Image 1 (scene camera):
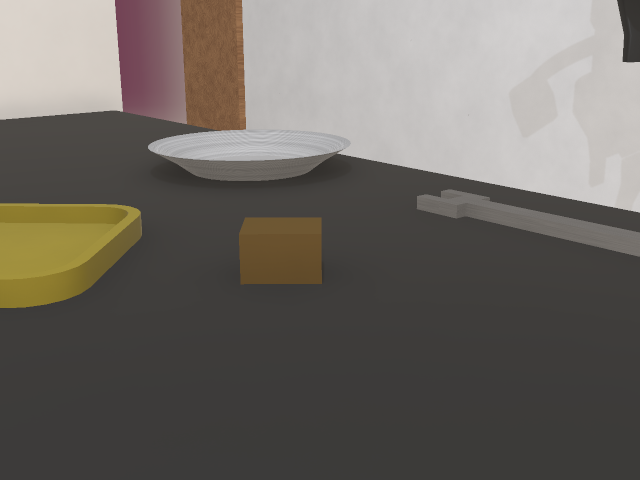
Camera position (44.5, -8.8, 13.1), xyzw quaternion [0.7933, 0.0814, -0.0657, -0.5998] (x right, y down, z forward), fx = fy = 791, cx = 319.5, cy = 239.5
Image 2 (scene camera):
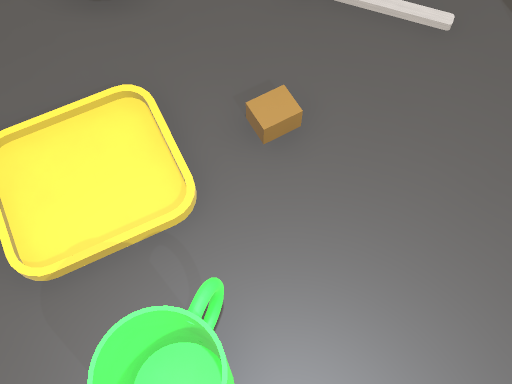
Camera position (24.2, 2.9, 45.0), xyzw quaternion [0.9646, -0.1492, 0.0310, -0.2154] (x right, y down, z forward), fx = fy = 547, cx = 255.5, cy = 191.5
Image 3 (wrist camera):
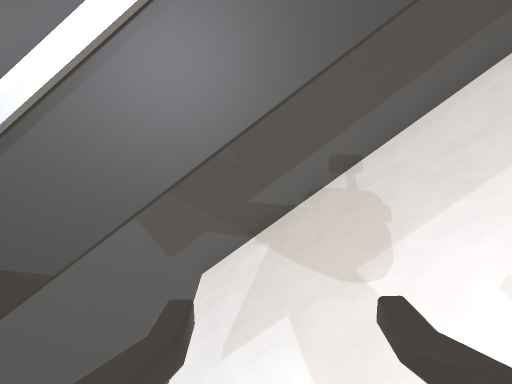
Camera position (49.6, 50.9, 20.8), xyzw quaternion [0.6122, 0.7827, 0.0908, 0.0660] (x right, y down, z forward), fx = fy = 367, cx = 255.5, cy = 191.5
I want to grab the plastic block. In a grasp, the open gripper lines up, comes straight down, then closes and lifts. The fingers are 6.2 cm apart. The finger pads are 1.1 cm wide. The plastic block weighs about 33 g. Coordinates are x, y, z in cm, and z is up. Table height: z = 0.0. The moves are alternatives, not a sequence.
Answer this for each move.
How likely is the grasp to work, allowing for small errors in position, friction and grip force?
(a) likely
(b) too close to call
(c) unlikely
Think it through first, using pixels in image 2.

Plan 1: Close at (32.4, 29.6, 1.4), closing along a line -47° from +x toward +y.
Open fingertips: (226, 107) and (284, 134)
Their height above the table: 1.4 cm
Way in: clear.
The fingers overlap it by 1.3 cm from their tips.
They meet a corner or a slope.
That's too steep for friction to hold.
Answer: c

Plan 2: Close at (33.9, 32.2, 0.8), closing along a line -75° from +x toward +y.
Open fingertips: (245, 76) and (279, 120)
Their height above the table: 0.8 cm
Way in: a finger hits the plastic block at (277, 111).
Answer: c
